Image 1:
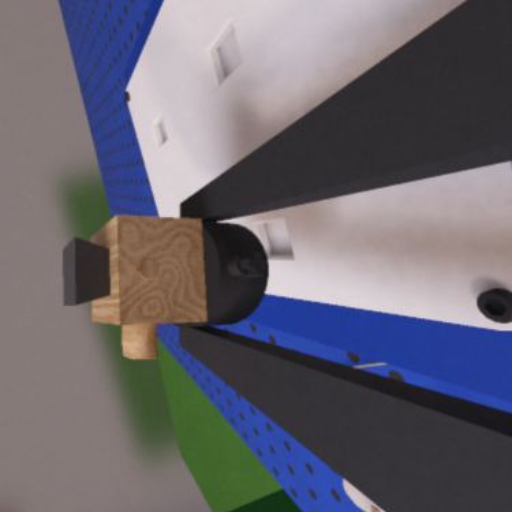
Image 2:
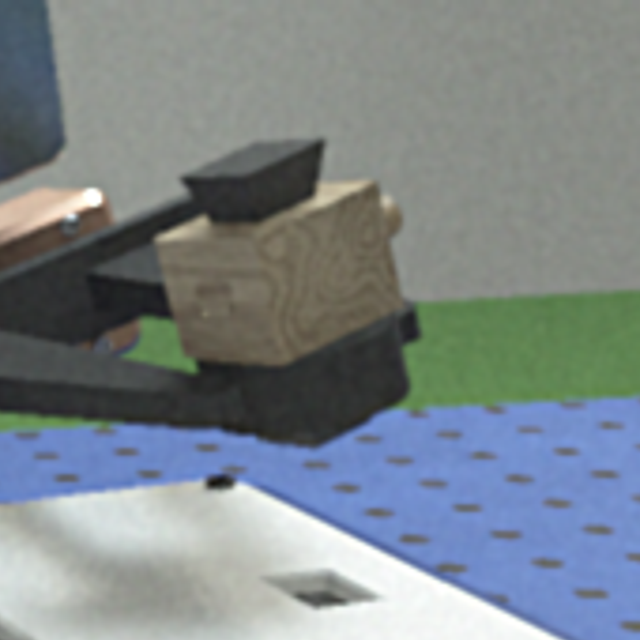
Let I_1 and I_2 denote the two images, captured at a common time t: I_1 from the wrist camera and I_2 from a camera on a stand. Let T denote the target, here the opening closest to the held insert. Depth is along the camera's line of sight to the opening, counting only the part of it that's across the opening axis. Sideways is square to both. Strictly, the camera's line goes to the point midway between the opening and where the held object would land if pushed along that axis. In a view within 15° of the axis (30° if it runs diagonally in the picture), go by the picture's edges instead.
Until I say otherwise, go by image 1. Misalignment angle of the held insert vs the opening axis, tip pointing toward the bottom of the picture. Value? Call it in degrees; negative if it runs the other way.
15

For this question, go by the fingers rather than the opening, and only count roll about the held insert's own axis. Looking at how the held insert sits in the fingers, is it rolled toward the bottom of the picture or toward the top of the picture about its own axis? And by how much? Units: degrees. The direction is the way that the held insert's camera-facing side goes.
Up, 6°

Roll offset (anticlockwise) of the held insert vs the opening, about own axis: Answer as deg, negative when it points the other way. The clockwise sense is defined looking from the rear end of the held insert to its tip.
6

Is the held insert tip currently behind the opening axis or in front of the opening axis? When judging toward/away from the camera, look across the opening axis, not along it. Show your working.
Image 1: tip at [236, 274], opening at [272, 240]
Image 2: tip at [314, 432], opening at [322, 588]
Let g be the gap along the axis, d the offset away from image 1's camera, and s the offset downward in image 1
s ≈ 7.3 mm
In image 1 it looks 12.6 mm out along the axis: 0.85 g + 0.53 d - 0.02 s = 12.6
In image 2 it looks 28.5 mm out along the axis: 0.95 g - 0.23 d + 0.21 s = 28.5
Solving: g = 24.6 mm, d = -15.5 mm
So: In front

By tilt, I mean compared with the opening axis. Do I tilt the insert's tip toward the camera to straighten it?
Yes.

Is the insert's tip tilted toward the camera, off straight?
No.
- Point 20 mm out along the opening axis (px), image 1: [222, 255]
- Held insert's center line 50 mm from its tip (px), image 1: [76, 274]
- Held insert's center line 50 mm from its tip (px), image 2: [253, 170]
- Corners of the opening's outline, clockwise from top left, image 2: [264, 578], [328, 570], [382, 598], [316, 607]
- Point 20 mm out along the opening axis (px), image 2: [335, 482]
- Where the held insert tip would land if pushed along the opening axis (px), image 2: [299, 560]
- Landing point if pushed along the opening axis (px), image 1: [305, 252]

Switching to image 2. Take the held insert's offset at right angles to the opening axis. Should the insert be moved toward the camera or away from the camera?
toward the camera

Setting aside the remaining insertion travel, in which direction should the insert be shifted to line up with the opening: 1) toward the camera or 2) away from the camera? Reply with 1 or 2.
1
